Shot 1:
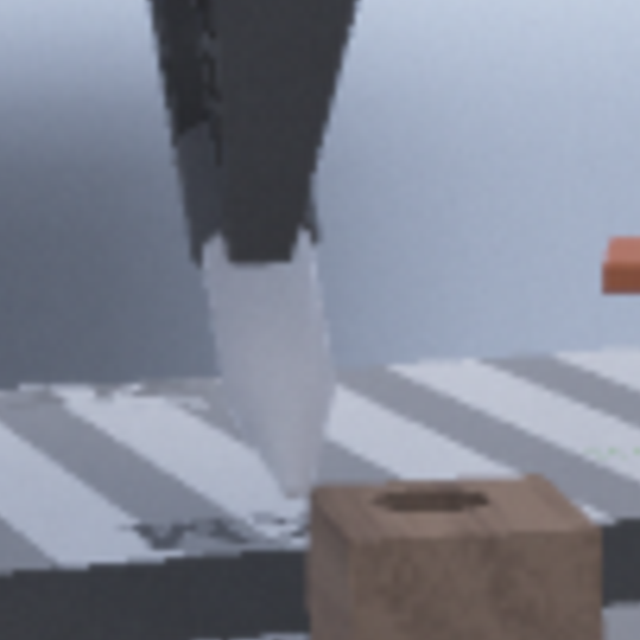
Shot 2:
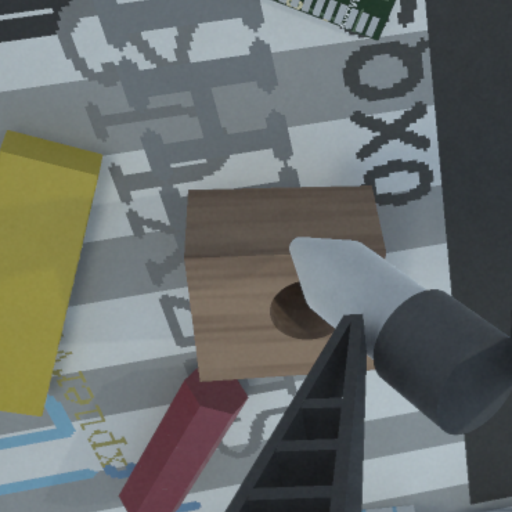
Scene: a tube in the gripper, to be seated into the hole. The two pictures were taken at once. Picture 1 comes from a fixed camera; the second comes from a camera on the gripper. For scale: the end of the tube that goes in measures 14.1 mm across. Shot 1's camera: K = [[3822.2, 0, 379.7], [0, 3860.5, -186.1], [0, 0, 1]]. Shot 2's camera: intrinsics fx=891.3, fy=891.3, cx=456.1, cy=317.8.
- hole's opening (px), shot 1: [430, 501]
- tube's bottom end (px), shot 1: [297, 493]
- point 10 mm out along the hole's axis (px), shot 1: [429, 420]
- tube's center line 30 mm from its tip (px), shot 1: [260, 269]
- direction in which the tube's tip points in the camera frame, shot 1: [0.17, 0.86, -0.47]
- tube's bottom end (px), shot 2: [297, 245]
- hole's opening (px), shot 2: [309, 310]
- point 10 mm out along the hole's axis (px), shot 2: [313, 345]
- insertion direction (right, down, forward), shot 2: [-0.19, -0.65, 0.73]
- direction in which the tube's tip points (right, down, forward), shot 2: [-0.66, -0.48, 0.58]
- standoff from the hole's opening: 2.1 mm
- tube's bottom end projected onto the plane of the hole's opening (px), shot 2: [297, 238]
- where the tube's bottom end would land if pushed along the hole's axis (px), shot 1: [298, 510]
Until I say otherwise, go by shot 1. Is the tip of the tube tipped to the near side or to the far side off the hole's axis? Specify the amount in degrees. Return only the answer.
near side, 29°
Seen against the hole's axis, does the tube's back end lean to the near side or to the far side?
far side
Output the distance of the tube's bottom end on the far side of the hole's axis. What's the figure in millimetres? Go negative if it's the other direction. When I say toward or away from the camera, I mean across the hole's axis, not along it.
-4.6
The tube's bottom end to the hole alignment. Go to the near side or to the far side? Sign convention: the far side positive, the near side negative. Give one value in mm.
+4.6
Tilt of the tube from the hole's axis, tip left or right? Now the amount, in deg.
right, 9°
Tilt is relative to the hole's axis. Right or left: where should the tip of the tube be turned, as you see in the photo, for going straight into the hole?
left
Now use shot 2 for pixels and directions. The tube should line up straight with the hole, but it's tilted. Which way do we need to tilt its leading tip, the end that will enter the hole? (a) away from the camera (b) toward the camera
b
